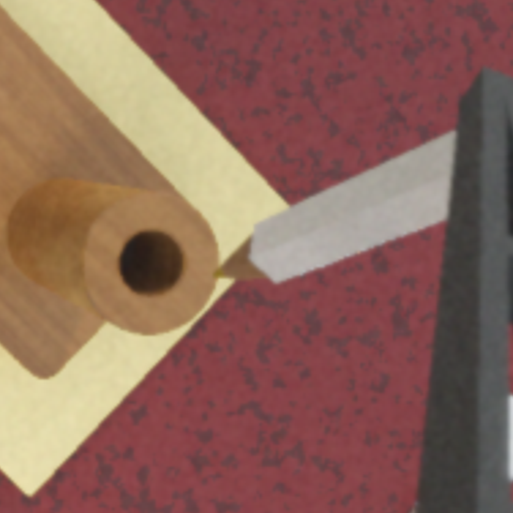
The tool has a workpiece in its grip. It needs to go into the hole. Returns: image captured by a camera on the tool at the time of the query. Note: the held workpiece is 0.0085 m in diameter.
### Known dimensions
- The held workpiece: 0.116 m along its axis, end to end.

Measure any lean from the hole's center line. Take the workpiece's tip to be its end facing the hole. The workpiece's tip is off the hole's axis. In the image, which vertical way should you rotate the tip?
Up
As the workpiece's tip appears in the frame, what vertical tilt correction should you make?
Tip tilted up
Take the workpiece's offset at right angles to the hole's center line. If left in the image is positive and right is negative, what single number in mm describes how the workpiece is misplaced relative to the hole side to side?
-0.8 mm
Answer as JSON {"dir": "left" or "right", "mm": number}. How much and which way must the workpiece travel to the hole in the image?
{"dir": "left", "mm": 0.8}
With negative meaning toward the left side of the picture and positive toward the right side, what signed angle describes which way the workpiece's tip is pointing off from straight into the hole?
-9°
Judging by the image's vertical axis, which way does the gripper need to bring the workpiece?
Down
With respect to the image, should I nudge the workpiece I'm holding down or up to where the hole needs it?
down
